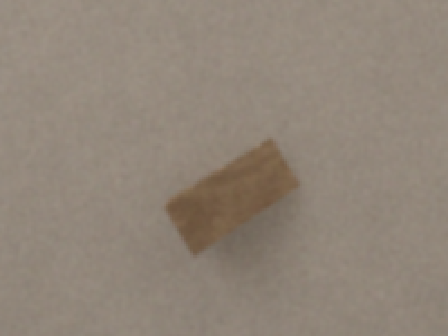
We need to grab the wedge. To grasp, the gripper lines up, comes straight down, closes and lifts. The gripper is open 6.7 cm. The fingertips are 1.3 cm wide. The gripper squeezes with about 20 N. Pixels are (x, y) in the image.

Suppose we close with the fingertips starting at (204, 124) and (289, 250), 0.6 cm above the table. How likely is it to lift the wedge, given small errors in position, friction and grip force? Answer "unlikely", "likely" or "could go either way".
likely
